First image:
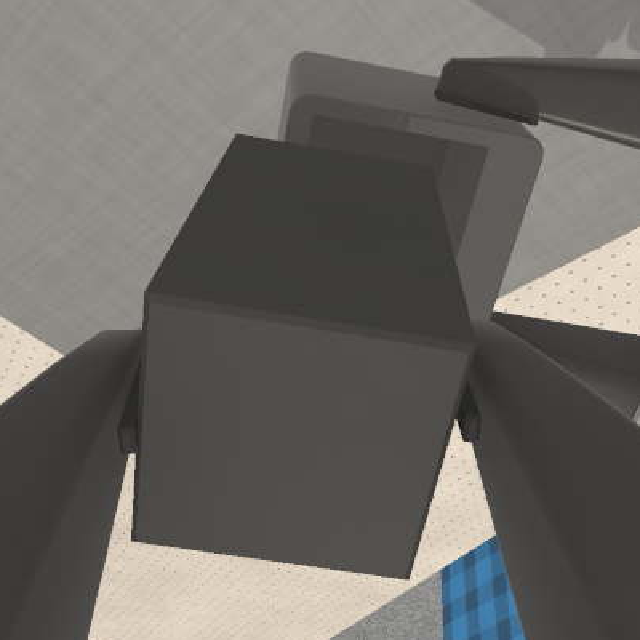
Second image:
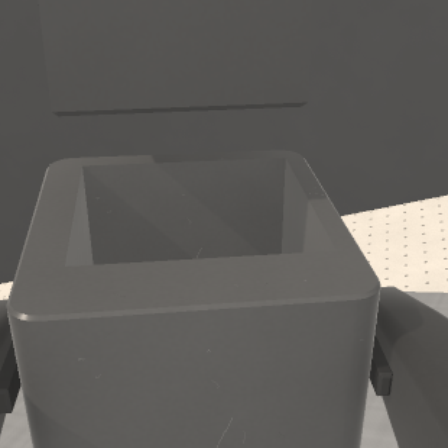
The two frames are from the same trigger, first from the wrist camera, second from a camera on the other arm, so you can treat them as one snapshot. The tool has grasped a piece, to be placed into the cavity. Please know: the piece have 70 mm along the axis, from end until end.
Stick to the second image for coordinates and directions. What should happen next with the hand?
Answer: Swing the piece's tail end 5° closer to the camera, pivoting on its tip. Shift the piece 0.27 cm right and 1.45 cm closer to the camera. Then push it straight in.
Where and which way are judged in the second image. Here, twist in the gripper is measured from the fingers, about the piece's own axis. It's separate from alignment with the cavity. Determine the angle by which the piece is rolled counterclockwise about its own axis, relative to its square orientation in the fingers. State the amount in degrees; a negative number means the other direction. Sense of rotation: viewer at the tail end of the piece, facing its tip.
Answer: -9
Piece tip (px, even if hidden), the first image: (319,239)
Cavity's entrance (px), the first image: (383,214)
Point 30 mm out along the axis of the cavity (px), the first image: (400,273)
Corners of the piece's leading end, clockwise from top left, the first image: (240,137), (426,169), (390,329), (222,302)
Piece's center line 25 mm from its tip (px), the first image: (312,293)
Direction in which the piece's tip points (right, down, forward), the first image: [0.02, -0.46, 0.89]
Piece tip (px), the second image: (173,90)
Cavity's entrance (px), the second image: (193,203)
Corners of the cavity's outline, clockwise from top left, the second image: (82,165), (285,157), (336,250), (64,266)
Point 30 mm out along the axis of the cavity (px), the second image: (188,14)
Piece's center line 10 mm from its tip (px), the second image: (171,30)
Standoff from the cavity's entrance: 1.51 cm
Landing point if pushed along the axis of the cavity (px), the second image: (177,171)
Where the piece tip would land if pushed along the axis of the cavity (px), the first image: (317,212)
